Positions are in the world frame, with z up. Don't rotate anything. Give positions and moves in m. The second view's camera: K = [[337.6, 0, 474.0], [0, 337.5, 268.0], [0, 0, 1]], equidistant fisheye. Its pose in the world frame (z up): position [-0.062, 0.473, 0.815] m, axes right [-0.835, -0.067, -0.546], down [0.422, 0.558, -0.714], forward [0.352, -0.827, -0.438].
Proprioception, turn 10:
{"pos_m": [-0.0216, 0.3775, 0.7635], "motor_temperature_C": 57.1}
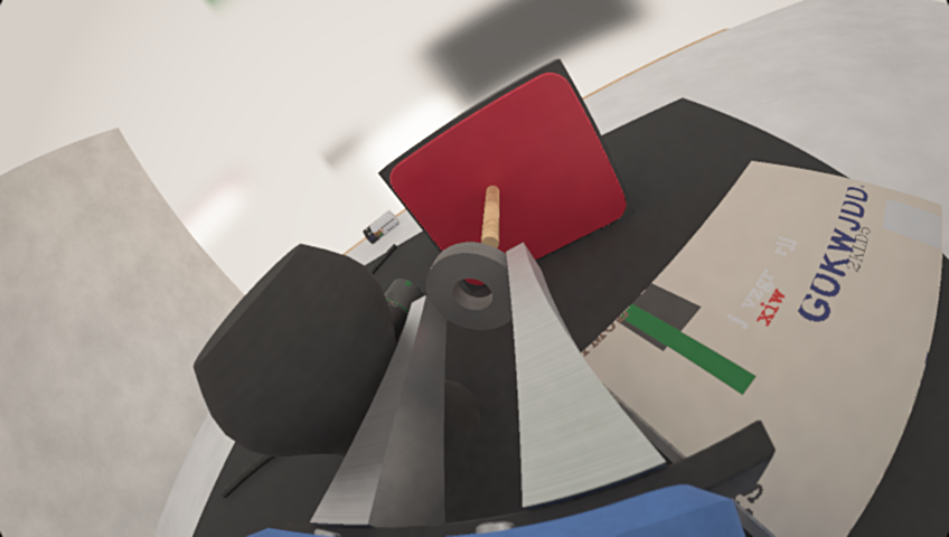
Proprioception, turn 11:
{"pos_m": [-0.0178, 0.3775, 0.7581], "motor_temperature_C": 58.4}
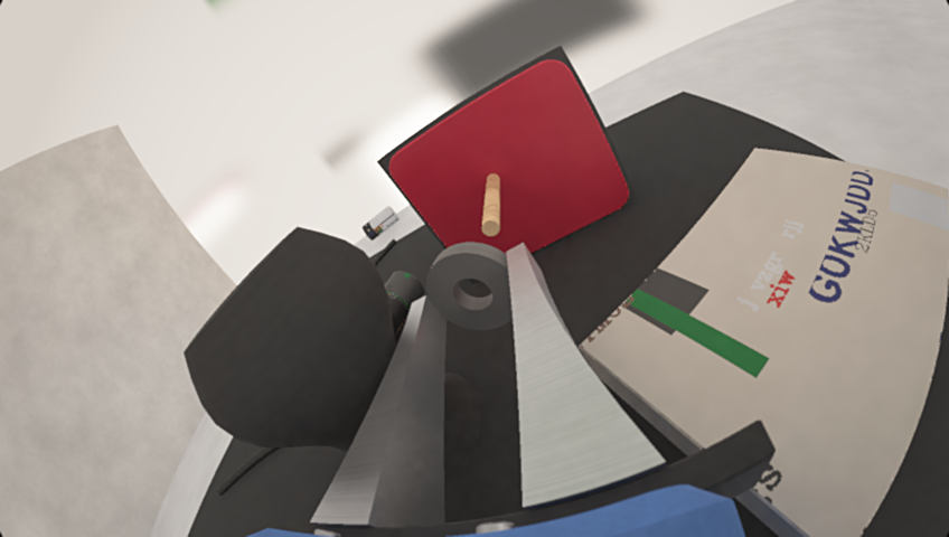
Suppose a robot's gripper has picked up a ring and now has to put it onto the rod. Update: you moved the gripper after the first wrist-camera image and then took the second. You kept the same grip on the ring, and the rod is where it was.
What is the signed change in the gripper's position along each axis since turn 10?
[0.0038, 0.0000, -0.0054]
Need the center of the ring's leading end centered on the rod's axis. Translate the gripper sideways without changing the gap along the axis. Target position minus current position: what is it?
[-0.0119, 0.0000, 0.0102]
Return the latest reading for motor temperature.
58.4 C
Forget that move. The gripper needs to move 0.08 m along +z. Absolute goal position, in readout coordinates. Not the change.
[-0.0178, 0.3775, 0.8381]
